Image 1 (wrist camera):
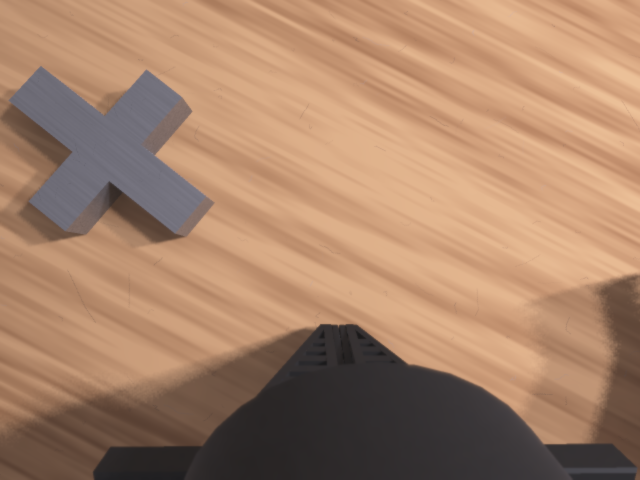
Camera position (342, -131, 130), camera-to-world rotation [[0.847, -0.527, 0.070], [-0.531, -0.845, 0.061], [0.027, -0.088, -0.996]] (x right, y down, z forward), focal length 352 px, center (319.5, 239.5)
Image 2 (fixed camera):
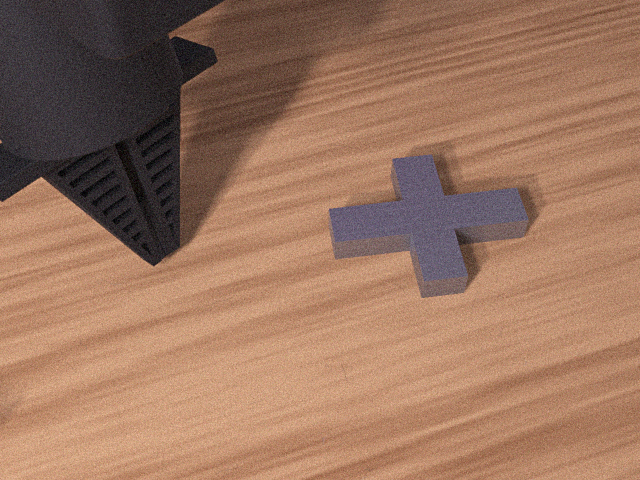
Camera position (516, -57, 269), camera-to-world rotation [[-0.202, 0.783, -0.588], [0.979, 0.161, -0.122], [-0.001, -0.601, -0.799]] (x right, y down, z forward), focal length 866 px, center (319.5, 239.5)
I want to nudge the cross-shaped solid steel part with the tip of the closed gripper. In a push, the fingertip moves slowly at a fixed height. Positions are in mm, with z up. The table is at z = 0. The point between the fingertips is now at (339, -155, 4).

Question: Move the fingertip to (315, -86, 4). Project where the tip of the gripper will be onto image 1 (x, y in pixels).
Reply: (179, 204)

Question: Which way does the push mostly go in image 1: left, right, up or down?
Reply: left

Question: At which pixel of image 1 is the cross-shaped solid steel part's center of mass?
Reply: (115, 153)

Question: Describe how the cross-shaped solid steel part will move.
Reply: It slides along with almost no turn.

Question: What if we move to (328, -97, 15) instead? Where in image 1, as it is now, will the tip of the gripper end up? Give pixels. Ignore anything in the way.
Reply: (219, 206)
